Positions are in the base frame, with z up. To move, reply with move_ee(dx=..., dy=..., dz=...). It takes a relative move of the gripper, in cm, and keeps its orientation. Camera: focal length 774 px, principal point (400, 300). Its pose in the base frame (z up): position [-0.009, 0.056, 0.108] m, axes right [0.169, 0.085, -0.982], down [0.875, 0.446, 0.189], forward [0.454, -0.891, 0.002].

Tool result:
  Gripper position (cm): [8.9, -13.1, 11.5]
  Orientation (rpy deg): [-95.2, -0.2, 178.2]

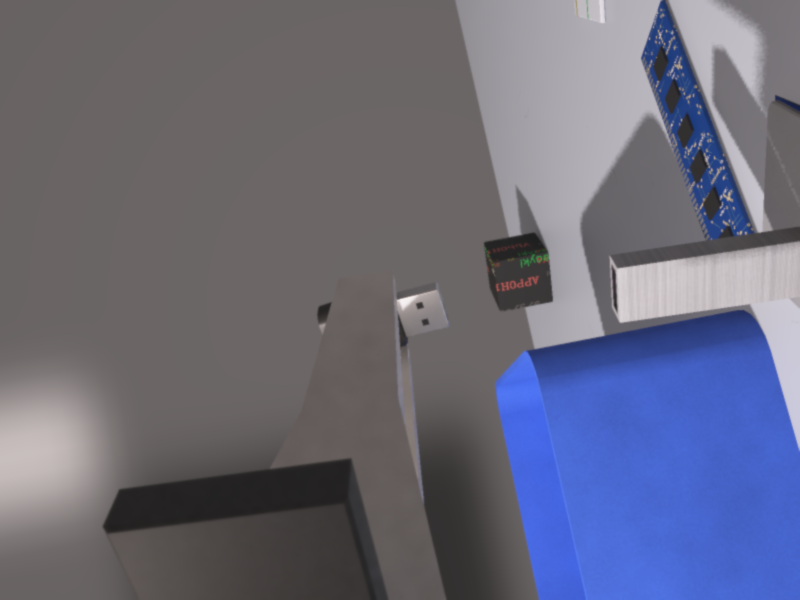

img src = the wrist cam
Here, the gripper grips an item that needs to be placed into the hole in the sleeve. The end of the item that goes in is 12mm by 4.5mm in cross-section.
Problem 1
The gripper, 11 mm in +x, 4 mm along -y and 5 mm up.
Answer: move_ee(dx=1.1, dy=-0.4, dz=0.5)
